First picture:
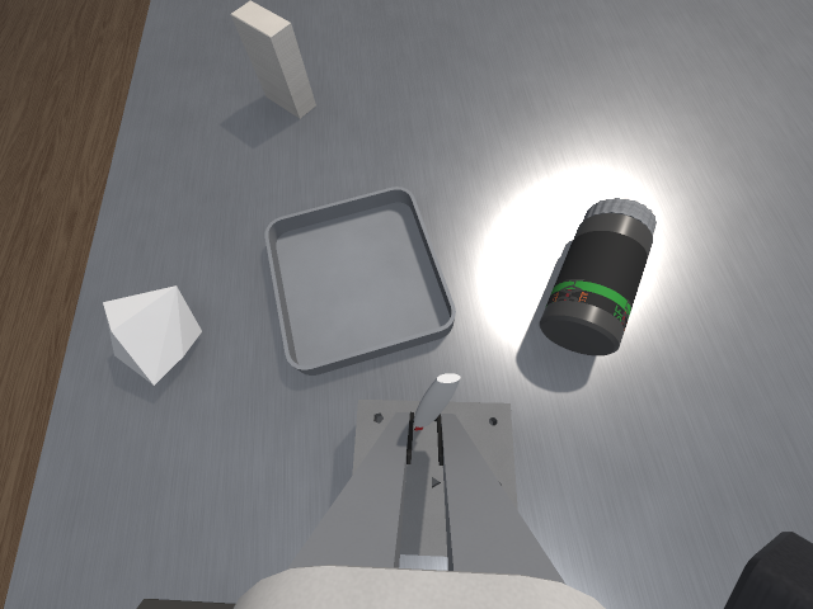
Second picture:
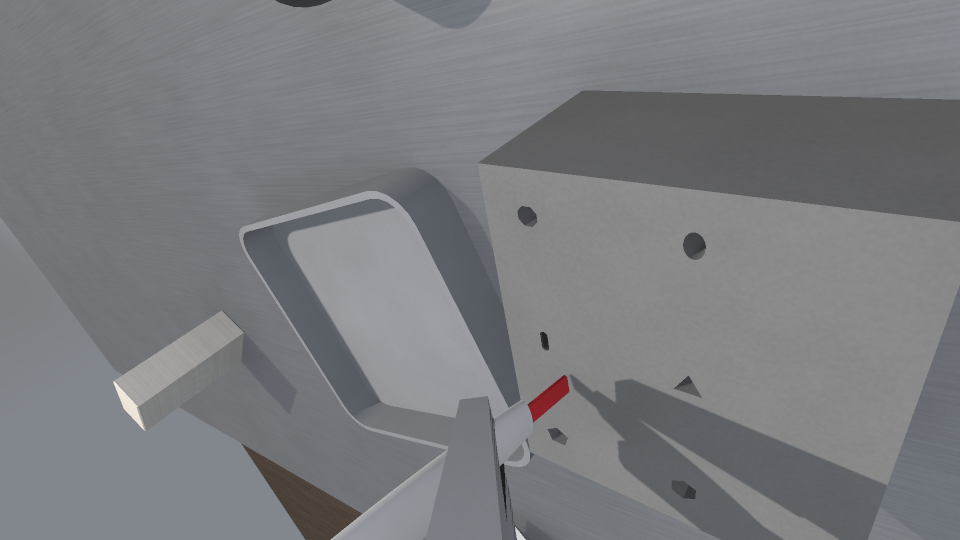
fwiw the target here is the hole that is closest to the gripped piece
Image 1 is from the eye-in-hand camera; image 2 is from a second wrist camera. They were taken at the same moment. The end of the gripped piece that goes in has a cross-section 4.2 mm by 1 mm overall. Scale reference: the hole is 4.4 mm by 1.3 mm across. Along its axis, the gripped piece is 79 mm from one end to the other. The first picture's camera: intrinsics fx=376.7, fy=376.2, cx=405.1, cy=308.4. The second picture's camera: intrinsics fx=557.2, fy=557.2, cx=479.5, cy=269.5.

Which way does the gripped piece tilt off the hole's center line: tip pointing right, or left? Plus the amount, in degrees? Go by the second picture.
right, 10 degrees
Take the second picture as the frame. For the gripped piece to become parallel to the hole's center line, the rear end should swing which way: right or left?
right
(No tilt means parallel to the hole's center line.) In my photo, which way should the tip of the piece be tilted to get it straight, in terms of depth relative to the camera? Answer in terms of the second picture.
Toward the camera
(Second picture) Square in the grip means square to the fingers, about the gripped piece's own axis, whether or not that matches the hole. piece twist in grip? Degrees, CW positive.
-9°
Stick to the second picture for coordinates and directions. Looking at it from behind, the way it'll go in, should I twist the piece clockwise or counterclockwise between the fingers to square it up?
clockwise
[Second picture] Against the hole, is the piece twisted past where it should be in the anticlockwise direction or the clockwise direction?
anticlockwise
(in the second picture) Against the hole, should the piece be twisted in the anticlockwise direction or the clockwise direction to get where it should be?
clockwise
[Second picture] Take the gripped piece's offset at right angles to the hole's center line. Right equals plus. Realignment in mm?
-8.7 mm
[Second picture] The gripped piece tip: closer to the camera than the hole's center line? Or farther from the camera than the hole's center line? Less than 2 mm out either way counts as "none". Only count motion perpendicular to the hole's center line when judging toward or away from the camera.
farther
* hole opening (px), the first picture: (435,419)
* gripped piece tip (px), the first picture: (418,429)
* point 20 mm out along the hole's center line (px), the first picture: (436,415)
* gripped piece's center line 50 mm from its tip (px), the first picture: (434,402)
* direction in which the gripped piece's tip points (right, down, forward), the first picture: [-0.09, 0.48, 0.87]
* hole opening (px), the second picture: (544,341)
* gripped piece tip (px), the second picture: (566,383)
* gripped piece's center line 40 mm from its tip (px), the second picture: (418,506)
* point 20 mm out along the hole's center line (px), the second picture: (489,407)
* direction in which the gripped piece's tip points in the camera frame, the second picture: [0.70, -0.37, 0.61]
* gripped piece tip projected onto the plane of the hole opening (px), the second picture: (569,379)
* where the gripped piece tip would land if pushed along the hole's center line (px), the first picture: (418,429)
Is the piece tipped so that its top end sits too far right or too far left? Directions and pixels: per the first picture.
right
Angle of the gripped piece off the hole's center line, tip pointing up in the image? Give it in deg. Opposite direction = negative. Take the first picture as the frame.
-7
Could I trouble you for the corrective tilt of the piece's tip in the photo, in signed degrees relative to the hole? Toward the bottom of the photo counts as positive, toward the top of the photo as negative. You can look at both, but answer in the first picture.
-7°
